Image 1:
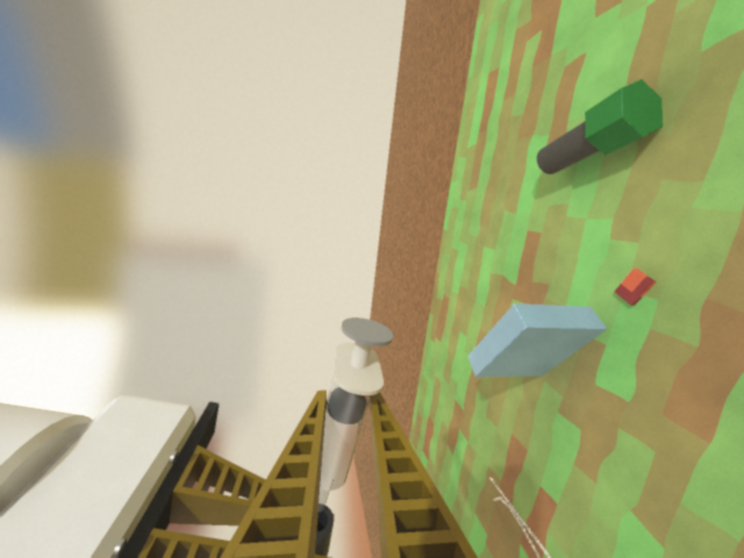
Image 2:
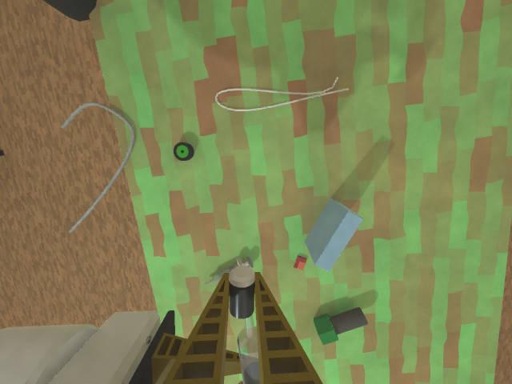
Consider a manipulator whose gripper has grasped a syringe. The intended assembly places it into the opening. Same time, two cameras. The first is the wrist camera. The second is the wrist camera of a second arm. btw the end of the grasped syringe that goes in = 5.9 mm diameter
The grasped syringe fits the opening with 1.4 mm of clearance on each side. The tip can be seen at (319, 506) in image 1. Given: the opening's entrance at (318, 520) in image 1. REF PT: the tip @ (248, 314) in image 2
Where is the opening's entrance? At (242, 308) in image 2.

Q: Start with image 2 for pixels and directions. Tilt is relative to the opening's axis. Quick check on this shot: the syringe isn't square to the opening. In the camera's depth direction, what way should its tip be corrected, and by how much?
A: Away from the camera, 6°

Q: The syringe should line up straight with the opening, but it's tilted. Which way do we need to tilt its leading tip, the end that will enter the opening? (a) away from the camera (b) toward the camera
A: a
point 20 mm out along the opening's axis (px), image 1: (322, 489)
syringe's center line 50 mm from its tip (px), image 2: (254, 372)
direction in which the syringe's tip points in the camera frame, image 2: [-0.07, -0.95, -0.31]
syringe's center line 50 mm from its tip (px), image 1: (344, 413)
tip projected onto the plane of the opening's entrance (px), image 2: (248, 308)
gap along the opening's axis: 3.5 mm

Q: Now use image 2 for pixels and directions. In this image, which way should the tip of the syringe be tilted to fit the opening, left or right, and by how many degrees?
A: Right, 5 degrees

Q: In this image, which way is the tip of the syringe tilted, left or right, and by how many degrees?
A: Left, 5 degrees
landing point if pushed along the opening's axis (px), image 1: (318, 511)
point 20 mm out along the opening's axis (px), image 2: (242, 338)
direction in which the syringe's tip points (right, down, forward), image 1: [-0.25, 0.94, 0.24]

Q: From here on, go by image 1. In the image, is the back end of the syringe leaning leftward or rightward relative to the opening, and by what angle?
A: Rightward, 5°

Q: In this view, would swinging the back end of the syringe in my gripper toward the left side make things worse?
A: No
